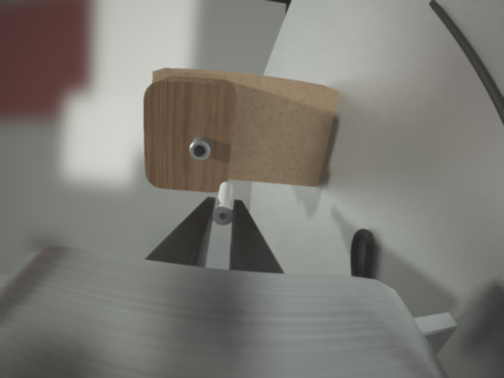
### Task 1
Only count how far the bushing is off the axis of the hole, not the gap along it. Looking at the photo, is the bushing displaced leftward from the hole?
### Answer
No
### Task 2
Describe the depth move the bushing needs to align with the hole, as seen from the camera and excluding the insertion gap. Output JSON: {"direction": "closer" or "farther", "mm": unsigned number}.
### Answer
{"direction": "closer", "mm": 12}
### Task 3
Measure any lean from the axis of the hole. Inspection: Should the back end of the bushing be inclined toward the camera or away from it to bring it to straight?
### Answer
The back end should be inclined 7° away from the camera.
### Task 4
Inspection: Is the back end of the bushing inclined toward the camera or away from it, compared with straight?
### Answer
The back end is inclined 7° toward the camera.
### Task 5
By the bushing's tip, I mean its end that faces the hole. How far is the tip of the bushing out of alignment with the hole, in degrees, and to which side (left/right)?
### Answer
3 degrees, right
